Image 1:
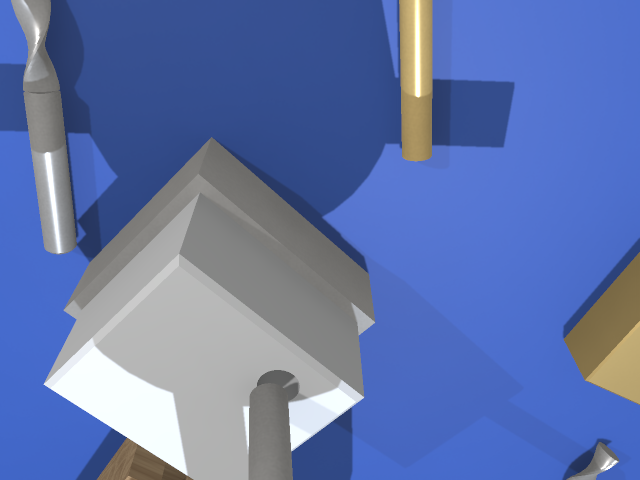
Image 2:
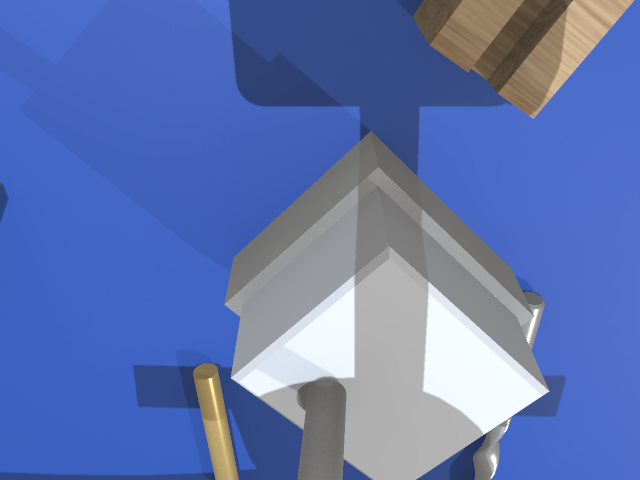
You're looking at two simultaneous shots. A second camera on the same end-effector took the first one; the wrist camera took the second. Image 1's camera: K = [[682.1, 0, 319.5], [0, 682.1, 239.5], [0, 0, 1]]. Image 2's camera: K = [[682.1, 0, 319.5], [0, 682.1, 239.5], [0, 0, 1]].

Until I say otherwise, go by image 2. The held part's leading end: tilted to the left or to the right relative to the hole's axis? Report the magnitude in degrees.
4° right
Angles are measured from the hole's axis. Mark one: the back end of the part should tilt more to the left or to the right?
right
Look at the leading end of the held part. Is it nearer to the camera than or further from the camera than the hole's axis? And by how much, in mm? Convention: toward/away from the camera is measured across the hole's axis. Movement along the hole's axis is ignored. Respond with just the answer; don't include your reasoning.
2.2 mm nearer
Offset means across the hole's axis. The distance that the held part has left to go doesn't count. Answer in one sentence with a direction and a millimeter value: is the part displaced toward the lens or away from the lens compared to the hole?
It is displaced 2.2 mm toward the lens.
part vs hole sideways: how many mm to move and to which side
2.3 mm, left
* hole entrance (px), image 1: (278, 386)
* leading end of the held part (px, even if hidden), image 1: (268, 395)
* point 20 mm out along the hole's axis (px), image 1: (273, 453)
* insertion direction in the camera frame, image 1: [-0.01, -0.49, 0.87]
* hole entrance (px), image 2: (317, 397)
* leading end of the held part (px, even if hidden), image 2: (327, 391)
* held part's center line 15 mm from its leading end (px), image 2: (323, 440)
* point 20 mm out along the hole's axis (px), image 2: (318, 465)
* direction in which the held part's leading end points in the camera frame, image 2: [0.07, -0.49, 0.87]
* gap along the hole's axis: 0.4 mm
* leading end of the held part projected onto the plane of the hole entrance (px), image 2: (327, 390)
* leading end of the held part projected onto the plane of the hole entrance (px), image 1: (268, 394)
